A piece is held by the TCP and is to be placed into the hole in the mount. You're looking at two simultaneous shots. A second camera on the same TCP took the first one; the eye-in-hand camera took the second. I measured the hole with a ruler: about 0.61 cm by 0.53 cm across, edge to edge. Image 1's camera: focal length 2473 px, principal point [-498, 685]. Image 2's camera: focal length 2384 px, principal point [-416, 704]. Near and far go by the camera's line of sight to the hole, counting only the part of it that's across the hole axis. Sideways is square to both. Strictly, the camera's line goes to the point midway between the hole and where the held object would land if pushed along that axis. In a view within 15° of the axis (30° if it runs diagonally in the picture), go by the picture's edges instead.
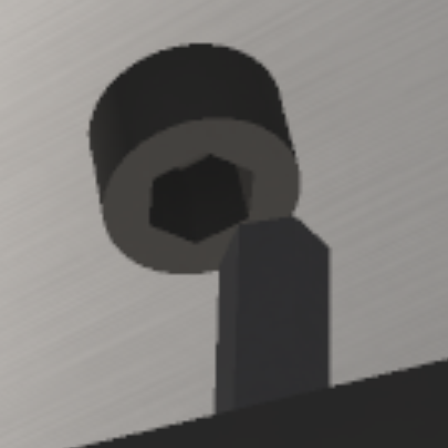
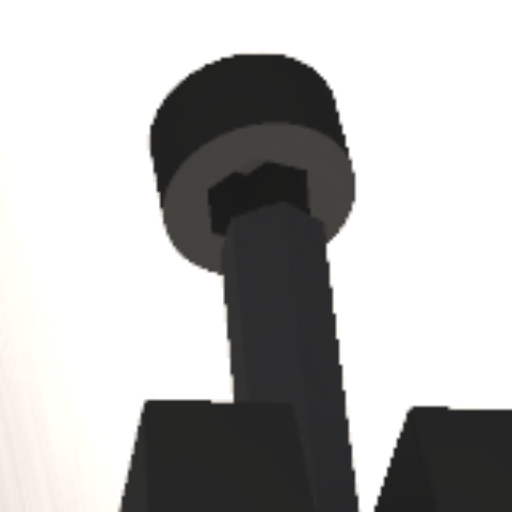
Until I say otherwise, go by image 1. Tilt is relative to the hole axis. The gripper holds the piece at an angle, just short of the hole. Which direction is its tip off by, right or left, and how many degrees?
Right, 9.0 degrees
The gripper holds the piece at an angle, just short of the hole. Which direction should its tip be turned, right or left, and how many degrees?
Left, 9.0 degrees
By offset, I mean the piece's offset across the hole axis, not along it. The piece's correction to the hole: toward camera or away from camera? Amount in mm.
Away from camera, 0.8 mm.
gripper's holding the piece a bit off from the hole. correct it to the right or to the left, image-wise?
to the left
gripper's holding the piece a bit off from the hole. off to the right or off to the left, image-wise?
to the right
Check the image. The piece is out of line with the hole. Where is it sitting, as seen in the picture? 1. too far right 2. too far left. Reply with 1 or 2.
1
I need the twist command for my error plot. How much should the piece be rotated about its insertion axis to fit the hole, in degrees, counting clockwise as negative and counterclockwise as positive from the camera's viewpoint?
15.8°
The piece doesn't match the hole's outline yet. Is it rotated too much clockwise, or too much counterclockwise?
It's rotated too much clockwise.
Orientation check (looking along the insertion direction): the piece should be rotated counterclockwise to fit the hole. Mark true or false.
True
